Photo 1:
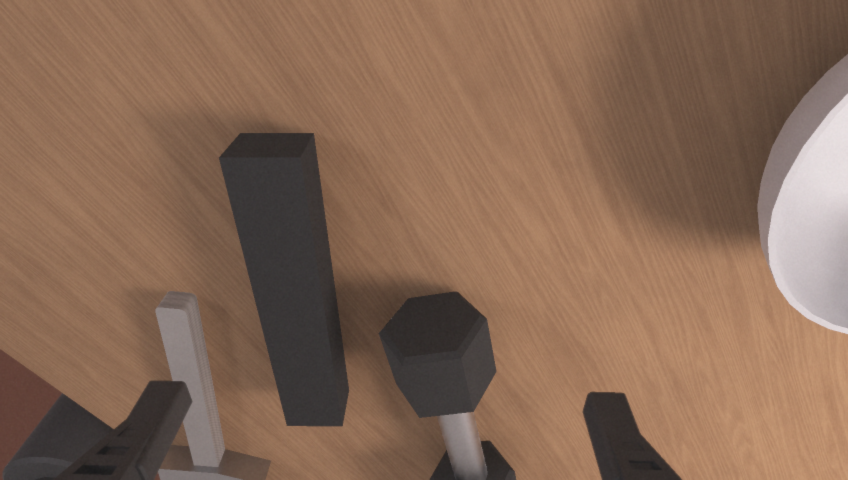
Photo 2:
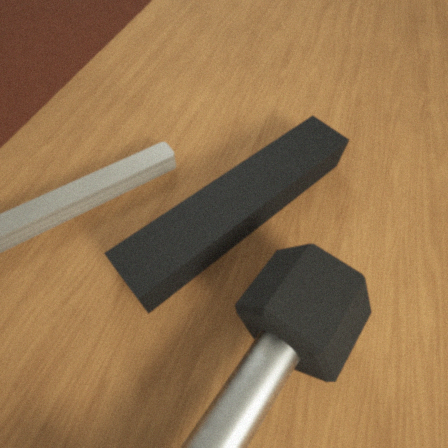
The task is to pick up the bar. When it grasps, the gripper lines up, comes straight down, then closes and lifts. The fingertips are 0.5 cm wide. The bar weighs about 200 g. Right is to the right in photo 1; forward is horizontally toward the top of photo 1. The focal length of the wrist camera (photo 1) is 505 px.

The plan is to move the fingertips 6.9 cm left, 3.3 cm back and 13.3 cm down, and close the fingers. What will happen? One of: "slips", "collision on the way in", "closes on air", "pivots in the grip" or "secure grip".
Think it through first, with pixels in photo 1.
Open fingertips: [179, 222] and [371, 227]
Their height above the table: 2.4 cm
Way in: clear.
The fingers overlap it by 0.6 cm from their tips.
Width at the pads: 3.6 cm
Once gripped, the pads press on it head-on.
Weight: about 200 g
Center of mass: [298, 299], 5.7 cm horizontally from the middle of where it's gripped
The pads can hold that.
Answer: secure grip

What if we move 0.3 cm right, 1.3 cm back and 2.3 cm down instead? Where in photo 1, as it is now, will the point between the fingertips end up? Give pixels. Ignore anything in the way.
[405, 363]

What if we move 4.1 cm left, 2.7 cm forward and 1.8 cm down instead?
[225, 265]

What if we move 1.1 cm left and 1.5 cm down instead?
[349, 352]

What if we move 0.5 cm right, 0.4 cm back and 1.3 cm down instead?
[410, 368]
